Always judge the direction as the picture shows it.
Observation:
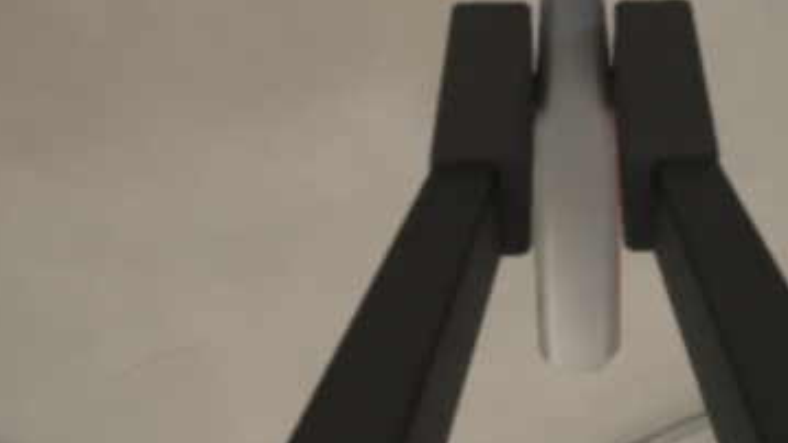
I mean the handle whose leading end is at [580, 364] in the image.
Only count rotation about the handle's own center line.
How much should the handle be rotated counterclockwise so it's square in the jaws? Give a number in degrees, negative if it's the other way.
-5
